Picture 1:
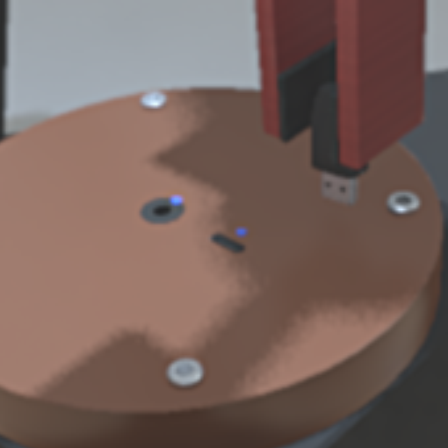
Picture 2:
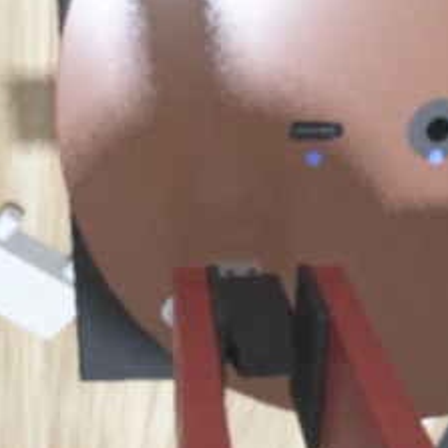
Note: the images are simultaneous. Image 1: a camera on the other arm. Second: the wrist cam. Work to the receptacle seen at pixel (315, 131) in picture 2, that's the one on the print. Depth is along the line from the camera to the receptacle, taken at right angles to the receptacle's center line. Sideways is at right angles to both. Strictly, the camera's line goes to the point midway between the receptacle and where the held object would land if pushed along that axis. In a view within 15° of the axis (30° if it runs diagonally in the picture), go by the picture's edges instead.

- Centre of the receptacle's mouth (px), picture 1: (227, 243)
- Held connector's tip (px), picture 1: (339, 199)
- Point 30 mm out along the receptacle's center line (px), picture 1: (215, 121)
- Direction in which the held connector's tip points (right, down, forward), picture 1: [0.09, 0.88, 0.46]
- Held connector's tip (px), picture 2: (237, 266)
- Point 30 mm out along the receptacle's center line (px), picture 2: (361, 196)
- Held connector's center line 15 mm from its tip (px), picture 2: (254, 321)
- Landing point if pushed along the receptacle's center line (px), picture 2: (235, 257)
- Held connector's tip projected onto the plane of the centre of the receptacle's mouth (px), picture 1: (339, 214)
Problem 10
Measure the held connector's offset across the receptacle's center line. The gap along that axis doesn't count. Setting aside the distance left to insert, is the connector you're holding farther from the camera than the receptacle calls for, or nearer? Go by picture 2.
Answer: Farther
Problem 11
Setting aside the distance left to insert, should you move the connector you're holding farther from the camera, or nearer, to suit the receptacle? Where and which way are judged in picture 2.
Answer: Nearer
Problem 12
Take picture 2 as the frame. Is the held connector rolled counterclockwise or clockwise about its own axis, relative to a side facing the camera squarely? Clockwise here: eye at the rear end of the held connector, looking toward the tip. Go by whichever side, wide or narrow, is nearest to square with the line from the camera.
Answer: Clockwise
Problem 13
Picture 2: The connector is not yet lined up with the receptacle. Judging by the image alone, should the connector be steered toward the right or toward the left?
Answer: Toward the right
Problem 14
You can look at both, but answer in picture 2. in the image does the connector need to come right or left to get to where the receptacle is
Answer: right
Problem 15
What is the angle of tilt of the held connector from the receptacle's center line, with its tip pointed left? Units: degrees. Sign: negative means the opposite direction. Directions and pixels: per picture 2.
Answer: 1
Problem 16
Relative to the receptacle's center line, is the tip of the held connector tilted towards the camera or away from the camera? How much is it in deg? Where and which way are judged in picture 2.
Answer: 9° towards
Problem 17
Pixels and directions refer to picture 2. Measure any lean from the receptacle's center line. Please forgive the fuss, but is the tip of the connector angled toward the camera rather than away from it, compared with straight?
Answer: Yes
